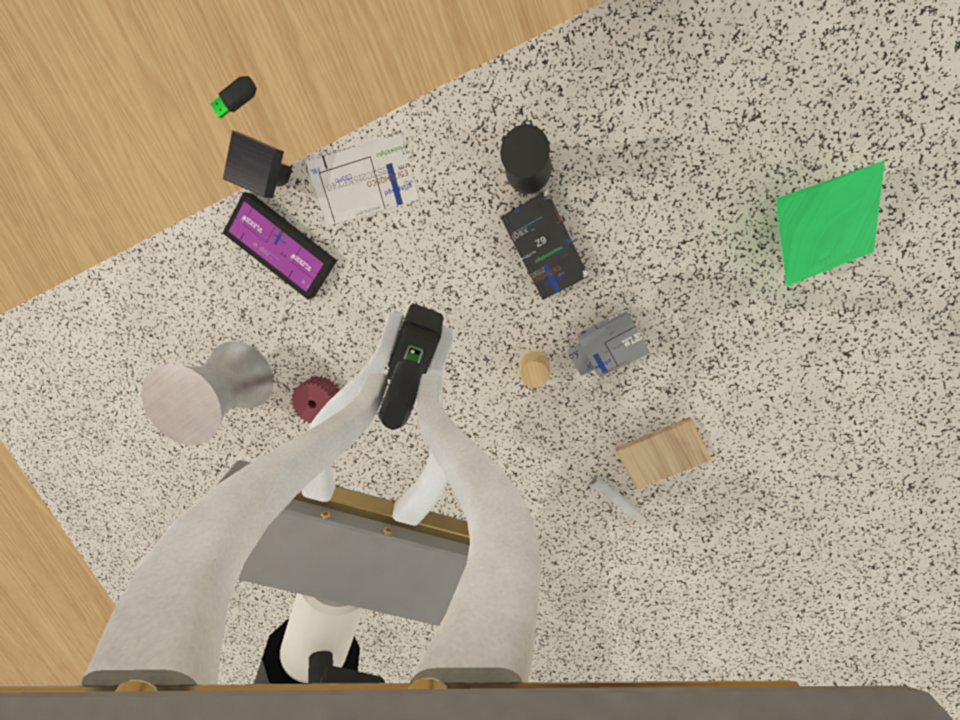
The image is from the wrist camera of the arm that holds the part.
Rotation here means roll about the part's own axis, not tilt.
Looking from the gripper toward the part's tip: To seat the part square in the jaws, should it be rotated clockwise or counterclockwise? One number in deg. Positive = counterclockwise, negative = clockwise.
+21

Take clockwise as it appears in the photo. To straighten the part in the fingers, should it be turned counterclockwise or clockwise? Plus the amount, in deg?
21° counterclockwise

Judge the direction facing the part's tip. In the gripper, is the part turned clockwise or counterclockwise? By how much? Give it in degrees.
21° counterclockwise

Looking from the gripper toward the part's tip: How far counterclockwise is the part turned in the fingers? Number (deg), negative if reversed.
-21
